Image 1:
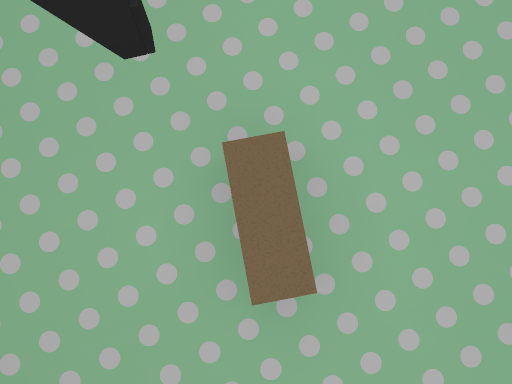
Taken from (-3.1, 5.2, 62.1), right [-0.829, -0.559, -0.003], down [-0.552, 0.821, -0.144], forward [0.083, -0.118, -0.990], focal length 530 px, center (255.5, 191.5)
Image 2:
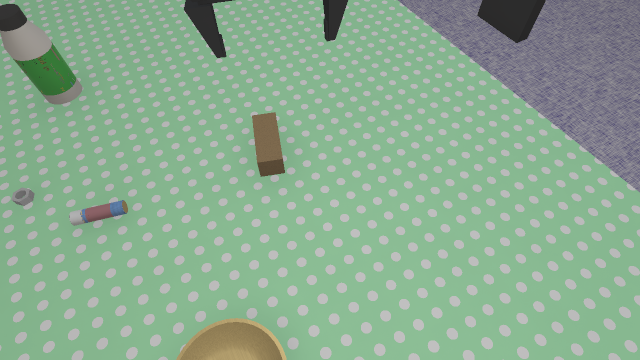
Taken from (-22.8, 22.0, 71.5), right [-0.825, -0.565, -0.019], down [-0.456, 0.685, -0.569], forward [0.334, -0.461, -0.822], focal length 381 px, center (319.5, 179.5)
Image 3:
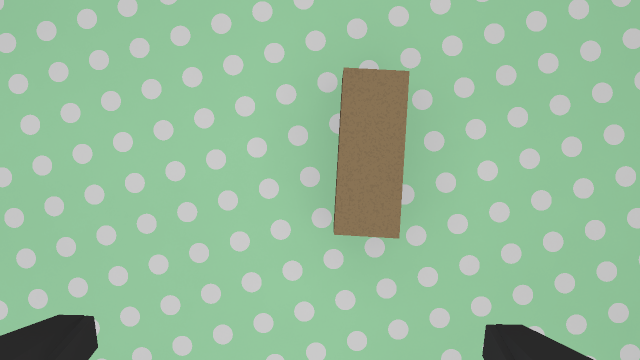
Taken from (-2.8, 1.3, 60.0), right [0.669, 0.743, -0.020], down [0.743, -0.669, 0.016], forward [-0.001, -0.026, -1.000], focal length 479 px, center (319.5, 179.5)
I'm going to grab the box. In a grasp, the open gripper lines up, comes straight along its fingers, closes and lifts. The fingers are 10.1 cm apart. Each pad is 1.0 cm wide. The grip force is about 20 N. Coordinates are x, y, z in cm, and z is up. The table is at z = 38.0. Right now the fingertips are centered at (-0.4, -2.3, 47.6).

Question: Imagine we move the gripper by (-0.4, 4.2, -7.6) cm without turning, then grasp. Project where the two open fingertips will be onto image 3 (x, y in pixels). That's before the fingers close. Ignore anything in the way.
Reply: (252, 197) and (494, 201)

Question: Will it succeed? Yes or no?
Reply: Yes
